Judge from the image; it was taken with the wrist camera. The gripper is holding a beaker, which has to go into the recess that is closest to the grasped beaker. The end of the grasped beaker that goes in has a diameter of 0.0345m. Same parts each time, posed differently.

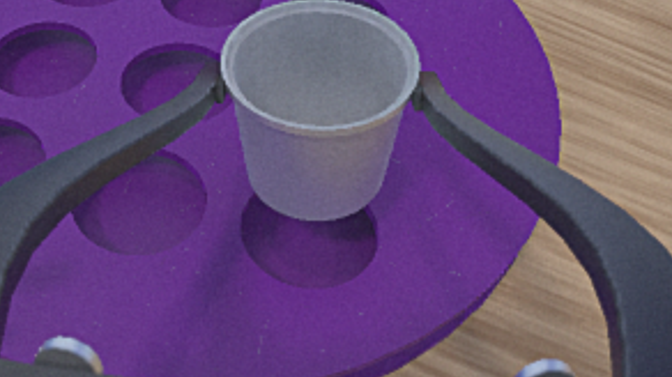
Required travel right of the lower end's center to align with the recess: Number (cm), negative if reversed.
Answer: 0.19
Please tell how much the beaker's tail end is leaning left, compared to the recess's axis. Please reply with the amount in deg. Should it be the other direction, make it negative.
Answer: 6

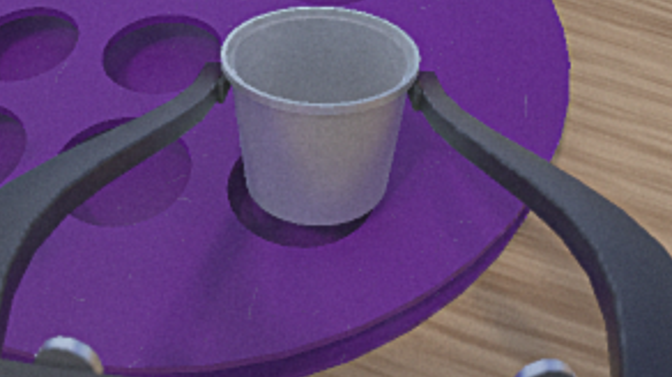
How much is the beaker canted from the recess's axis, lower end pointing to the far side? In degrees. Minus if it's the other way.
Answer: -10
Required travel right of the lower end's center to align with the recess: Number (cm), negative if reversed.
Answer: -0.35

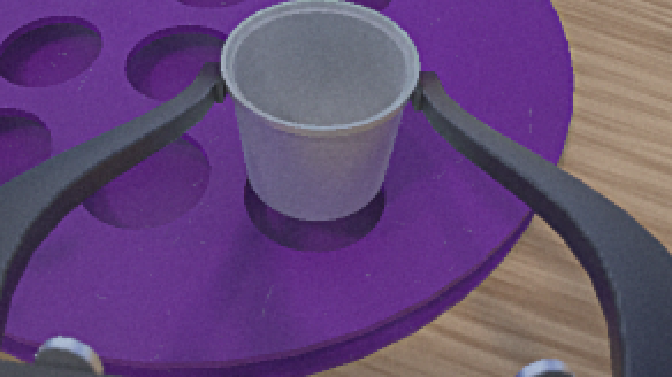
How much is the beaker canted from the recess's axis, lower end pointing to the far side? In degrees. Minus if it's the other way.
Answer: 0
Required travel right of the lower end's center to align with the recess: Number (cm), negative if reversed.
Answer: 0.00
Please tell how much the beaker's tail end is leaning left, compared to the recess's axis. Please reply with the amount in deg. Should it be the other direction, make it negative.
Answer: 0

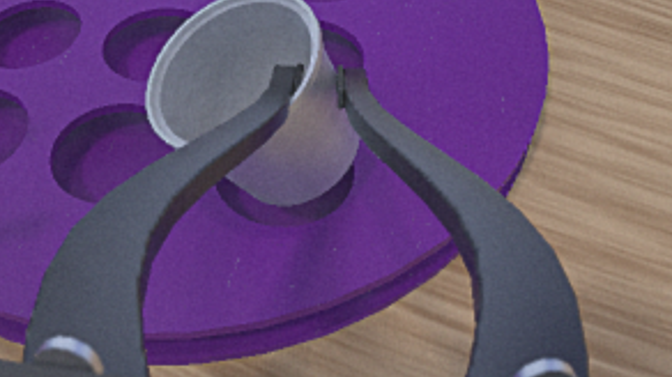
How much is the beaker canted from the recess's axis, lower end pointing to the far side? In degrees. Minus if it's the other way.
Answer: 10
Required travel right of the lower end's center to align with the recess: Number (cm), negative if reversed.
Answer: -0.33
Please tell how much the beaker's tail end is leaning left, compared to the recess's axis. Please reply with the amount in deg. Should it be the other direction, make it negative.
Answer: 25

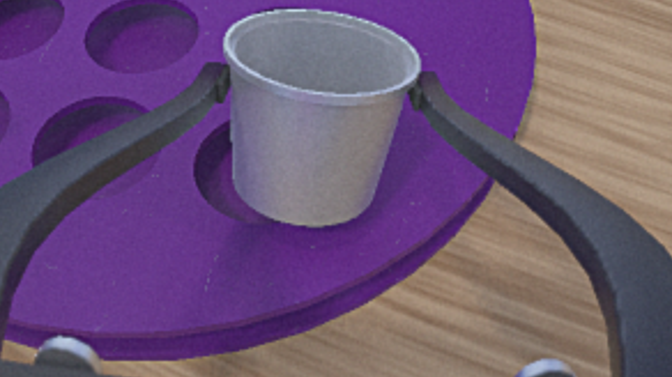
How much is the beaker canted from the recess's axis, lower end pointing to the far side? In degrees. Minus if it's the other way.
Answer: -18
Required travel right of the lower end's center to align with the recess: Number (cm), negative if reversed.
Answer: -1.00
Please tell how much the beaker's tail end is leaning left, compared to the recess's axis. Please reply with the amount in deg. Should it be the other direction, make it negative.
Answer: -7

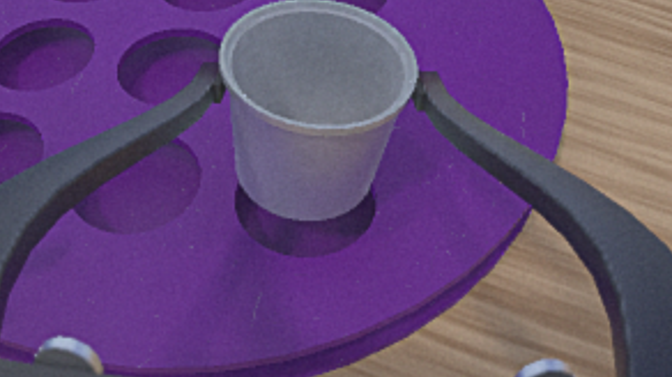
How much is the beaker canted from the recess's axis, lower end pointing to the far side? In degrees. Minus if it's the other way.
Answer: 0
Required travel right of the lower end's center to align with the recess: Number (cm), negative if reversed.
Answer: 0.05
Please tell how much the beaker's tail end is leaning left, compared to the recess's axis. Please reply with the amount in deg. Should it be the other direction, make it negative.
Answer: -4
